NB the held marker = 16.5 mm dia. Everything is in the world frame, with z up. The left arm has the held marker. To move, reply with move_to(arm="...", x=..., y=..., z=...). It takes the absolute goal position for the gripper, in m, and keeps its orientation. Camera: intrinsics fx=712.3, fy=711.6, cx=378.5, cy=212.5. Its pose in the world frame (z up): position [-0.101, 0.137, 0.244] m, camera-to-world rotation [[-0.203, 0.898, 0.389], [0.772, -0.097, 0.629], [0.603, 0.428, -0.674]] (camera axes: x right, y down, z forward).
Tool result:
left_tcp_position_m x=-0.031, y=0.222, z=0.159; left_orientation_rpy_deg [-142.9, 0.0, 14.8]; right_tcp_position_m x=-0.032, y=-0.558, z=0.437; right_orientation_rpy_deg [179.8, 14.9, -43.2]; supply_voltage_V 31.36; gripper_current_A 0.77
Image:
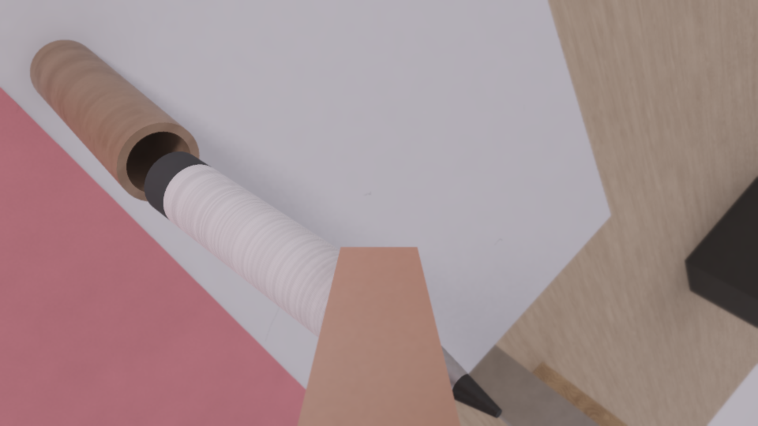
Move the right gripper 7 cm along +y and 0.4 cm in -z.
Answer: move_to(arm="right", x=-0.032, y=-0.488, z=0.433)

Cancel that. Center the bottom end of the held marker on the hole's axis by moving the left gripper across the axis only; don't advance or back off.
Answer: move_to(arm="left", x=-0.033, y=0.222, z=0.159)
